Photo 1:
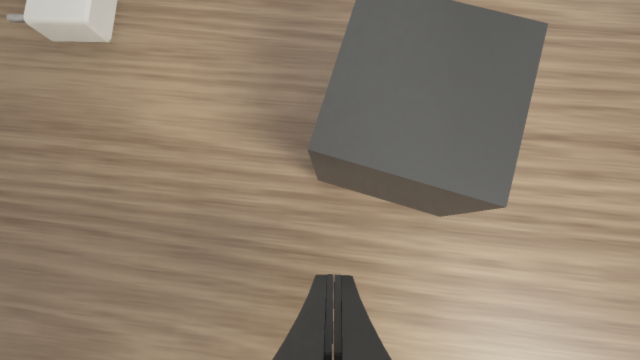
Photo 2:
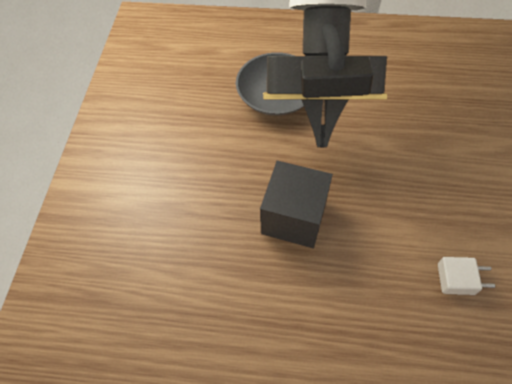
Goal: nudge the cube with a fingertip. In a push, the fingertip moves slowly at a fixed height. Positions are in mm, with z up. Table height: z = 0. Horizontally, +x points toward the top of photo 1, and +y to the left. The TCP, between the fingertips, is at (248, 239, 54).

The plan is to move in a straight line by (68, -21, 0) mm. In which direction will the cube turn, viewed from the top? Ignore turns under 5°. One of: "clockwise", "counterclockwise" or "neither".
clockwise
